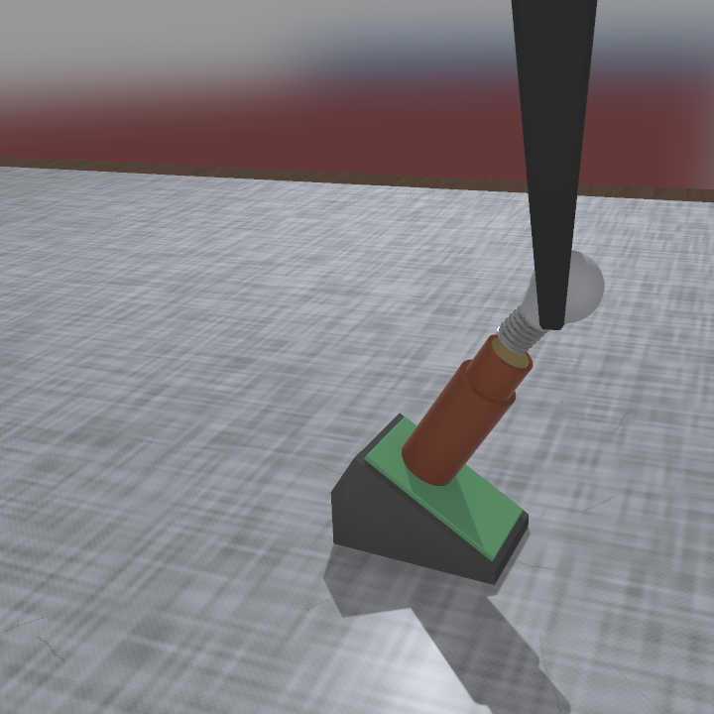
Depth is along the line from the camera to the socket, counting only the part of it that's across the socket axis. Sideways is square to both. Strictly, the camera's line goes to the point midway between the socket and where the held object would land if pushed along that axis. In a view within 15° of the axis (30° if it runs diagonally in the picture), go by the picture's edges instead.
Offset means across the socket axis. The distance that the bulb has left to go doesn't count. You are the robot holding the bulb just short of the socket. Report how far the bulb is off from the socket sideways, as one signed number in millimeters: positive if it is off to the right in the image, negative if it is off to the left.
-2.1 mm

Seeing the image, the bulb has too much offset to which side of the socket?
The left

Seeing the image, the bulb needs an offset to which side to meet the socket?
The right

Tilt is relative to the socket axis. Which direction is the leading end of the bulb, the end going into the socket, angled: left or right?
left

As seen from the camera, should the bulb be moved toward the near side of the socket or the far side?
near

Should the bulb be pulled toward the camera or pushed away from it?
pulled
